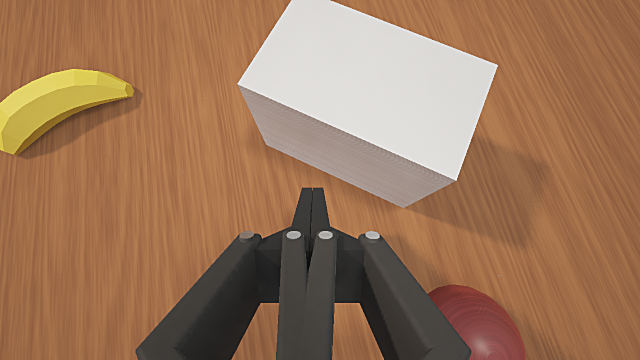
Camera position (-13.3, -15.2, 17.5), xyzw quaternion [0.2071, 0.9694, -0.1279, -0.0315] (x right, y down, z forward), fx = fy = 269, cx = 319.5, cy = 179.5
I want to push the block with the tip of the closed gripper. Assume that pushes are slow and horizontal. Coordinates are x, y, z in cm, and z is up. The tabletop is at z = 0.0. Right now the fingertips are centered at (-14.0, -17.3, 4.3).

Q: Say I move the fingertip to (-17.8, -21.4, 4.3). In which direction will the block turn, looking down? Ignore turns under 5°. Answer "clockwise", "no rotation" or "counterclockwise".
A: clockwise
